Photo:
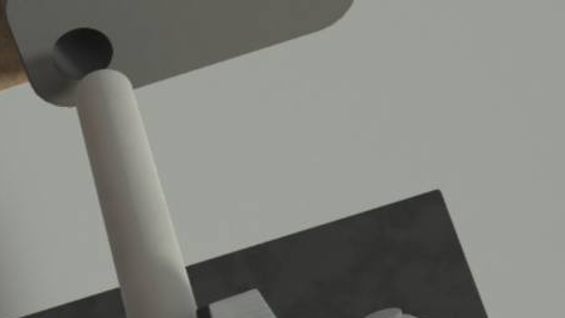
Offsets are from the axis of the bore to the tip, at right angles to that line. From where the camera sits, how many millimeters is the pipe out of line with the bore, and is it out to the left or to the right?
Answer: 2 mm, to the right
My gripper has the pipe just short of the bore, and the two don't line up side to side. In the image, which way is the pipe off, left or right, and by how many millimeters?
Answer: Right, 2 mm
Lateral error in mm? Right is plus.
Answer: 2 mm
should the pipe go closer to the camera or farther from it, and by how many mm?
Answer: closer to the camera, 3 mm
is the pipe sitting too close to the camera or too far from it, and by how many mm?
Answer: too far from the camera, 3 mm
